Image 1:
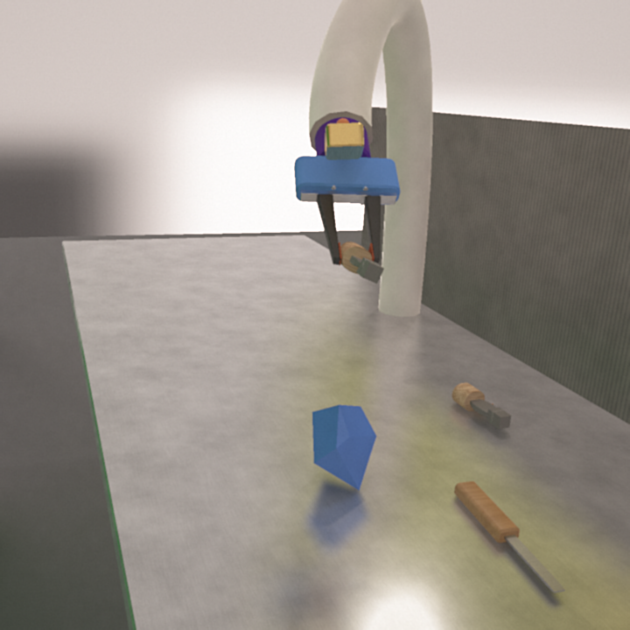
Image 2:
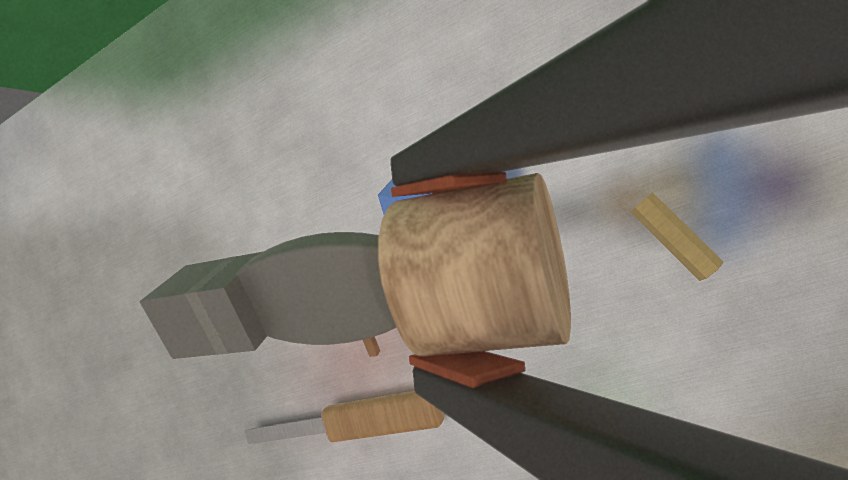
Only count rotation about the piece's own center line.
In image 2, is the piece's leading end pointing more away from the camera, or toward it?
away
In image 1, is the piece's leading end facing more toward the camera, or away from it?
toward
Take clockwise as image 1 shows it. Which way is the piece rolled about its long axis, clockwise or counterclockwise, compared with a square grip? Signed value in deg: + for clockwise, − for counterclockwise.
+22
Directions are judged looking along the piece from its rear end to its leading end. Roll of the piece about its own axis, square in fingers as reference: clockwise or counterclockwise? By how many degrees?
22 deg counterclockwise
